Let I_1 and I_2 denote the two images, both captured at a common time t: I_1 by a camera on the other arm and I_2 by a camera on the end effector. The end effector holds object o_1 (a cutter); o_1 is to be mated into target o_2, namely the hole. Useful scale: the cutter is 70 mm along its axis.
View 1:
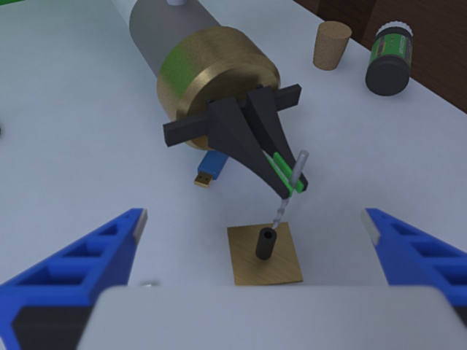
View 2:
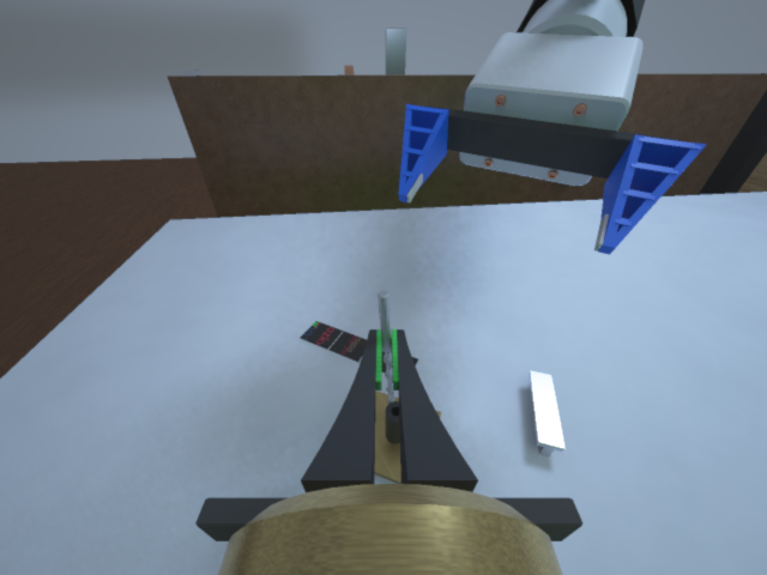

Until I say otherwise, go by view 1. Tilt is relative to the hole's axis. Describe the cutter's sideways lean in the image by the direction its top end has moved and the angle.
Right, 3.7°
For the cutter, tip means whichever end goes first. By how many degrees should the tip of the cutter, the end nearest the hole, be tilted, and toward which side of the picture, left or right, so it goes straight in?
3.7° to the right
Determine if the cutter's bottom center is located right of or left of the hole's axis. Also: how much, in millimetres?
Right, 2.4 mm
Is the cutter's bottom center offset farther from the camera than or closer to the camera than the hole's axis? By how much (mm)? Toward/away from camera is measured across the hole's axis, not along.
Farther, 1.6 mm
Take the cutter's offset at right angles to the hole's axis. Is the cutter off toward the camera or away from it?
away
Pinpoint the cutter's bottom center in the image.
(274, 226)
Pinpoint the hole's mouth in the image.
(268, 234)
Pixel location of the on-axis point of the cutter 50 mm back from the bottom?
(294, 177)
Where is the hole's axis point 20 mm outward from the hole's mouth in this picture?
(272, 218)
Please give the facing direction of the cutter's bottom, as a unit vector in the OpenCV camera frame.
[-0.13, 0.62, 0.77]
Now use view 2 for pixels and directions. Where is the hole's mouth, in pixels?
(396, 411)
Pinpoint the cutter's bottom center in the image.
(391, 400)
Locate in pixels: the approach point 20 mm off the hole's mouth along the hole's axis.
(397, 389)
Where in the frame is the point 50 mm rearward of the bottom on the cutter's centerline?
(385, 330)
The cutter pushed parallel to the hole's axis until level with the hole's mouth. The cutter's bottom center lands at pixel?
(390, 410)
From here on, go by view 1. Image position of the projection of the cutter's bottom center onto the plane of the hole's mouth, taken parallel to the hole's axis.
(272, 233)
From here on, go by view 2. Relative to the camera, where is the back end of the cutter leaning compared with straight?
Away from the camera
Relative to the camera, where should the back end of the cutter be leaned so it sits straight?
Toward the camera
